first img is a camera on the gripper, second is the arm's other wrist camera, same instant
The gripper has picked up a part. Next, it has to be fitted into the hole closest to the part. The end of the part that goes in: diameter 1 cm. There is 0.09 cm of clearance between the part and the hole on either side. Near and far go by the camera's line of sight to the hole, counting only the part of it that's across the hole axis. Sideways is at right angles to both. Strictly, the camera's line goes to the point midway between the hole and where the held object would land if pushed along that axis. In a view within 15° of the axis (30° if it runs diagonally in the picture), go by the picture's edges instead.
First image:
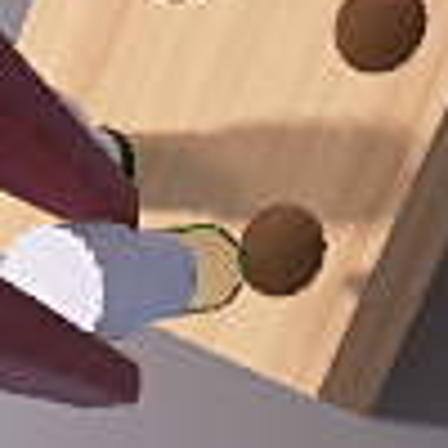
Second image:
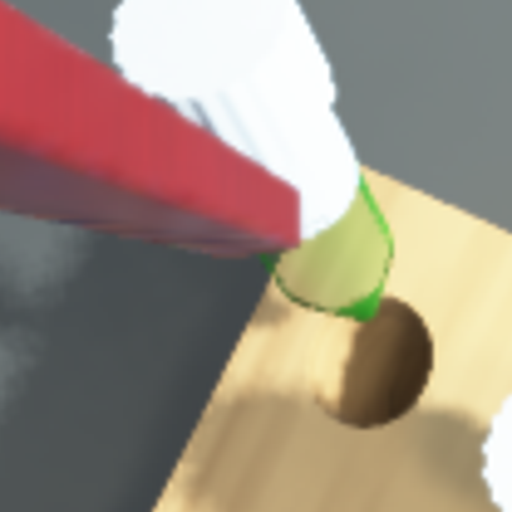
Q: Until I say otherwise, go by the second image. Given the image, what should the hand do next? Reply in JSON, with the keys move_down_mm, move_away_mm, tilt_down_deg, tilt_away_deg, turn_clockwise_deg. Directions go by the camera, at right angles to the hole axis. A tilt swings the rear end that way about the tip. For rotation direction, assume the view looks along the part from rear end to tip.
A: {"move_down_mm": 3.6, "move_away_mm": 0.8, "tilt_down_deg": 16, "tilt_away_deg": -1, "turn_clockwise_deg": 0}
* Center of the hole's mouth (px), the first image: (281, 250)
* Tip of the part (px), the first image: (242, 263)
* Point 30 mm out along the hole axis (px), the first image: (184, 191)
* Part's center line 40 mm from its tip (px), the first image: (57, 287)
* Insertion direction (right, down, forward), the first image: [0.39, -0.02, 0.92]
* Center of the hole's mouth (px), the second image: (369, 360)
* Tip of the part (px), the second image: (362, 308)
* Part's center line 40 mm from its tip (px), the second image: (206, 31)
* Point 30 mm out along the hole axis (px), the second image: (207, 275)
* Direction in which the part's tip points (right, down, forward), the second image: [0.25, 0.36, 0.90]
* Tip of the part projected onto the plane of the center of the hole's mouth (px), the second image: (396, 327)
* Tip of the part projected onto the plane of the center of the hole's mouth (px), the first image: (263, 274)

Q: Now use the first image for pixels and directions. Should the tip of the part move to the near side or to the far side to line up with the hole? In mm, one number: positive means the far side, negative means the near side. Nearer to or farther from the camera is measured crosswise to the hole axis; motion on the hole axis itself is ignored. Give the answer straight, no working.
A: -0.5

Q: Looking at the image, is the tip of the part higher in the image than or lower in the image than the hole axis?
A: Lower
